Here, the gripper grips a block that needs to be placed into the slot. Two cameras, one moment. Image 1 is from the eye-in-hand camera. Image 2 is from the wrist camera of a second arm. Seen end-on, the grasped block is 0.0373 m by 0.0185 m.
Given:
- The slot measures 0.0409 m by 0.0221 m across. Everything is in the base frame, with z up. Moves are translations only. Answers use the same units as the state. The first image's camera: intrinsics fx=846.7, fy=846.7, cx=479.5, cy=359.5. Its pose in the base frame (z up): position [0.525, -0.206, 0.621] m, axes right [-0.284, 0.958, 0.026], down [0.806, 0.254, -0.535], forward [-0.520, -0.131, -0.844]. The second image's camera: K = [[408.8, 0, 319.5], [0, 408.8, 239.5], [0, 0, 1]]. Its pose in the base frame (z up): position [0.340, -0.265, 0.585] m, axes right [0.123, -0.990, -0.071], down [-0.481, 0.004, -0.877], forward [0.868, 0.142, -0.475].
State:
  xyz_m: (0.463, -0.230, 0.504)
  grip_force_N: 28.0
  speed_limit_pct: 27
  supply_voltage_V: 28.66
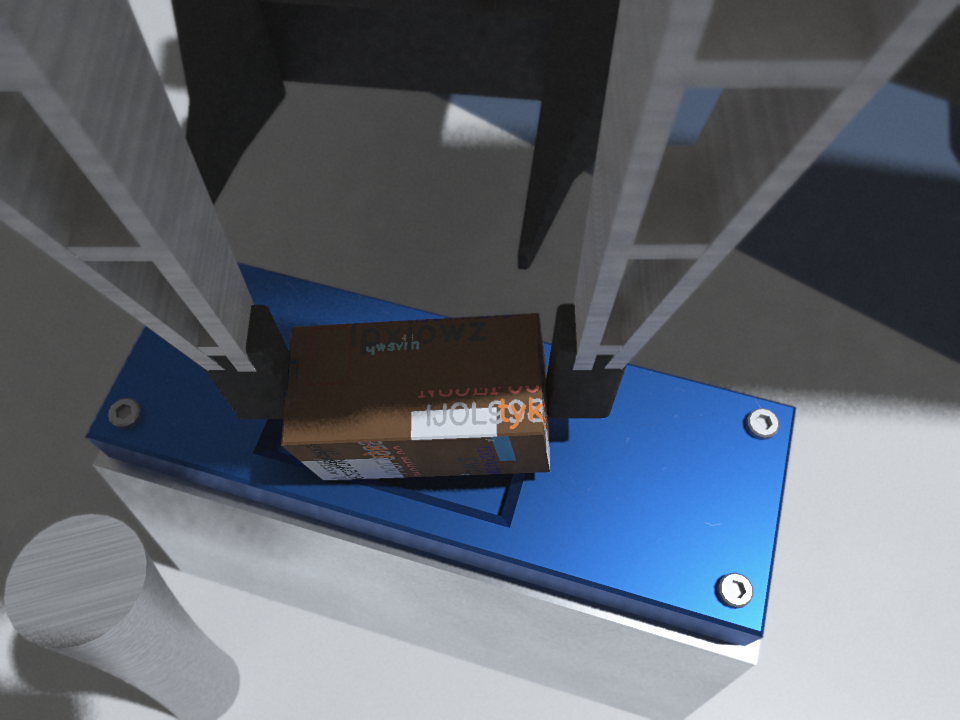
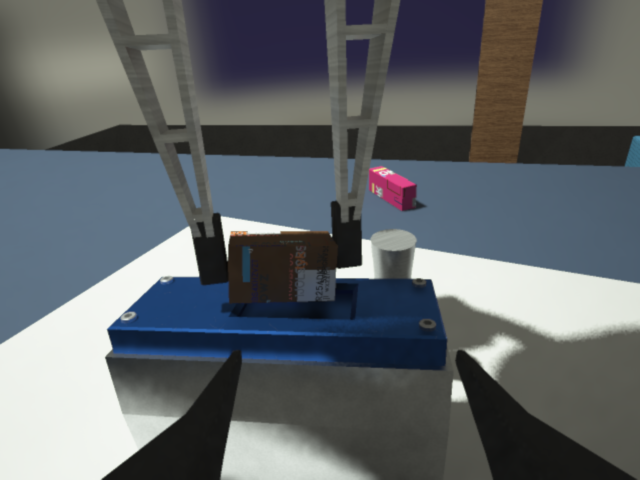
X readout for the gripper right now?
0.463 m
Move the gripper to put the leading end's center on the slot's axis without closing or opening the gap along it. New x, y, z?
(0.463, -0.236, 0.504)
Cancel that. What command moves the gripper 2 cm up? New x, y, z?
(0.463, -0.230, 0.524)
